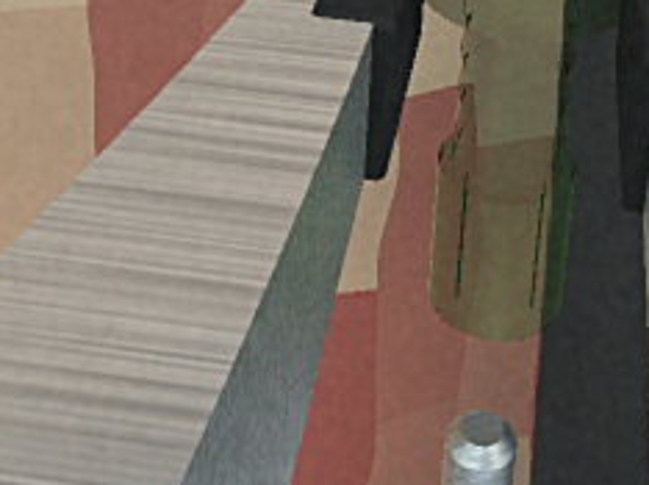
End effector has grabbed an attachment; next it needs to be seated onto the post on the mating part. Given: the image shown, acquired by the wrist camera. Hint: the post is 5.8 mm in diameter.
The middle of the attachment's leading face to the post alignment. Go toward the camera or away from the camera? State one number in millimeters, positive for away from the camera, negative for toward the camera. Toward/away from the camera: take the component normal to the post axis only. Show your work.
Leading end at (494, 294), post at (482, 428)
Gap along the axis ≈ 10.1 mm
Pushed straight on, it lands at (485, 393)
Its miss has a component of 34.7 px away from the camera
Scale that way ≈ 9.98 px/mm
Offset = 34.7 / 9.98 = 3.5 mm
Final answer: -3.5
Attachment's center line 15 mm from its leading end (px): (509, 134)
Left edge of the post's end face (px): (460, 425)
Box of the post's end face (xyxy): [460, 411, 503, 446]
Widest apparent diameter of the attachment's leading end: 133 px
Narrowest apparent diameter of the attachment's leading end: 95 px
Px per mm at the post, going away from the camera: 10.3
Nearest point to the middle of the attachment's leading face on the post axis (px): (492, 326)
